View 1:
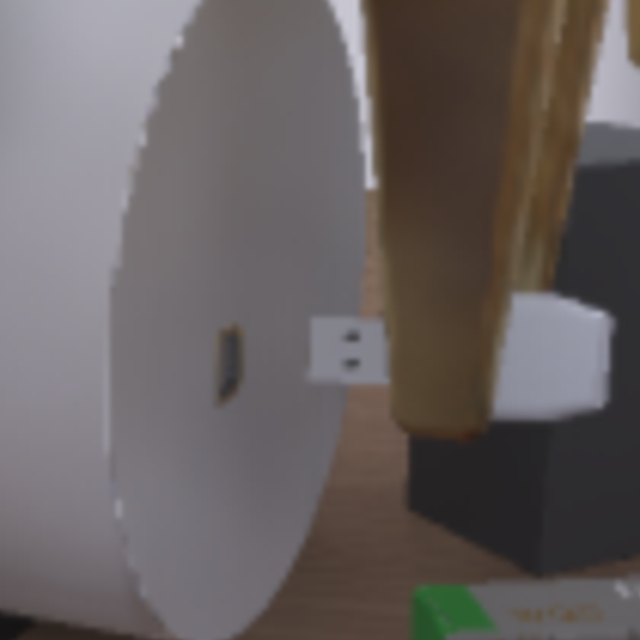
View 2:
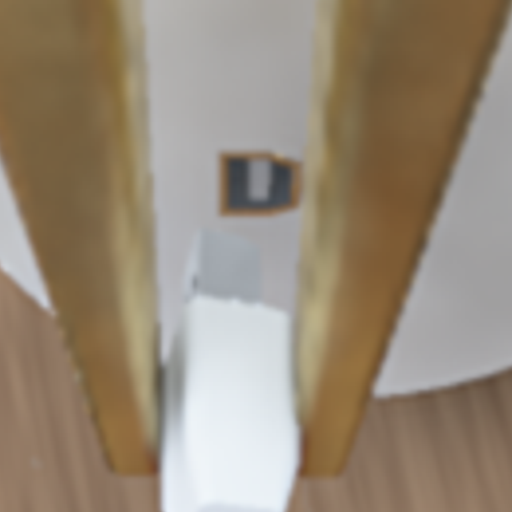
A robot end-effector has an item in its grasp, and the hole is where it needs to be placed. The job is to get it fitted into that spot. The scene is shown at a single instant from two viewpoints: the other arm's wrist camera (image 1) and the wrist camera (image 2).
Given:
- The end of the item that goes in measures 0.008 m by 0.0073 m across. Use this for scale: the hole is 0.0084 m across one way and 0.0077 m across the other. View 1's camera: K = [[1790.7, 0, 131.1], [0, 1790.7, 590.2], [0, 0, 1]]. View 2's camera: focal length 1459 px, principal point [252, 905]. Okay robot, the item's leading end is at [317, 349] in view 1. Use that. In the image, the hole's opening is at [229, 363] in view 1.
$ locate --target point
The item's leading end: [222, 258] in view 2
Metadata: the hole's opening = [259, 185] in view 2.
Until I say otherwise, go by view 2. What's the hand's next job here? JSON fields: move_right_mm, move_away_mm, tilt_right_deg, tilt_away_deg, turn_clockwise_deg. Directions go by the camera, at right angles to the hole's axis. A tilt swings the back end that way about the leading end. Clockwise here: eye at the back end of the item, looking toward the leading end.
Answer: {"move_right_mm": 4.3, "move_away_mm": 4.6, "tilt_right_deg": -2, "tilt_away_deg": 3, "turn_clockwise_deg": -14}
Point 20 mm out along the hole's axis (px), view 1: [372, 380]
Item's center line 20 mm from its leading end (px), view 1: [472, 355]
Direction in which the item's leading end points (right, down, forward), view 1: [-0.92, -0.10, 0.39]
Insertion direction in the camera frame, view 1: [-0.90, -0.16, 0.40]
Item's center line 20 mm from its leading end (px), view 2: [226, 407]
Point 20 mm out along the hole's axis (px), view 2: [259, 331]
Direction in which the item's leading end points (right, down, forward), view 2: [-0.03, -0.95, 0.32]
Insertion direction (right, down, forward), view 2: [0.00, -0.96, 0.26]
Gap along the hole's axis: 13.9 mm
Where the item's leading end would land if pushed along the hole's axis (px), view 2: [222, 155]
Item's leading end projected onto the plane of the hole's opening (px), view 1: [217, 338]
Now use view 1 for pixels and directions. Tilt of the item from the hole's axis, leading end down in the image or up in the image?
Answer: Down
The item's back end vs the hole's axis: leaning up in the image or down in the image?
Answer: Up
